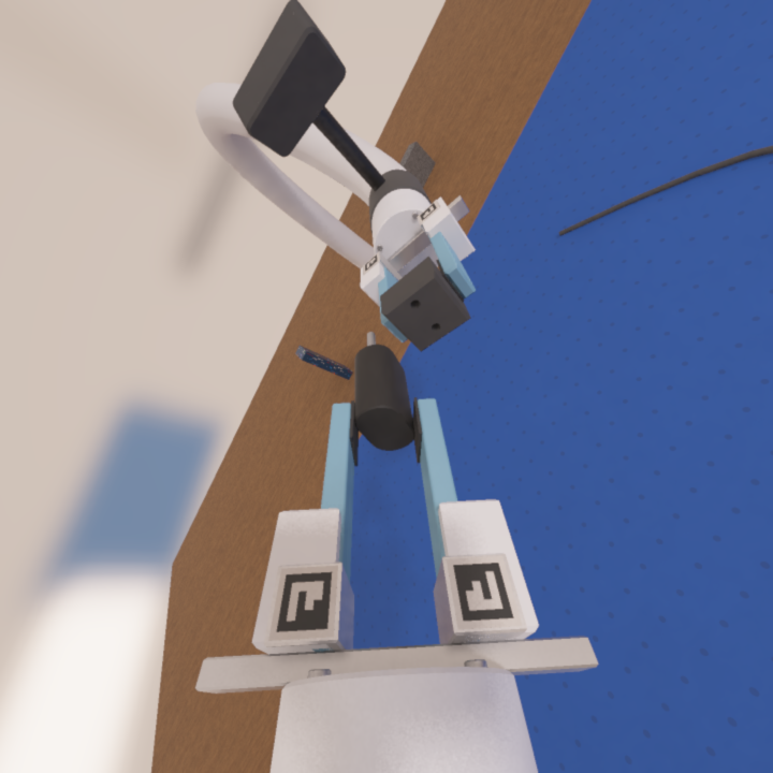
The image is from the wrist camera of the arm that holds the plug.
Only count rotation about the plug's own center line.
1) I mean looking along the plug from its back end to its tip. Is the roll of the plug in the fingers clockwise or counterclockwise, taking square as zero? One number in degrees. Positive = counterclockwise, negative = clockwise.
24.8
